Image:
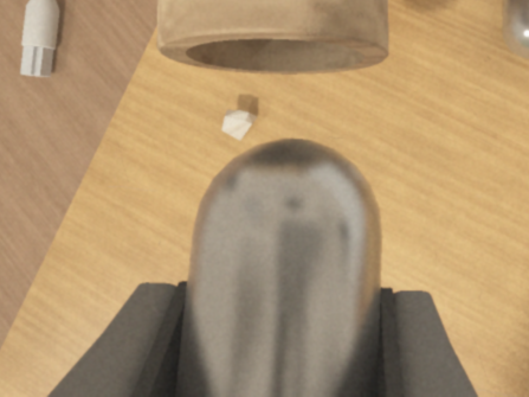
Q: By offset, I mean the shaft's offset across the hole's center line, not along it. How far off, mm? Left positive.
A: -2.9 mm

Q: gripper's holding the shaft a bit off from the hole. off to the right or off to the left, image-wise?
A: to the right

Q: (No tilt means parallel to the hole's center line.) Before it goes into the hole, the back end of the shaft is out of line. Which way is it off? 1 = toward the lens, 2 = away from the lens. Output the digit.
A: 1

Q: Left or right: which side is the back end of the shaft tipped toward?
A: Left

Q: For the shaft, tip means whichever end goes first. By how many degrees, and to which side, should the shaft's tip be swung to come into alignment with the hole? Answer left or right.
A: 4 degrees, left

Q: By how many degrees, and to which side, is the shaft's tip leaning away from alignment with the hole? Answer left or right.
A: 4 degrees, right

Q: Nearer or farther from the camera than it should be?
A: nearer
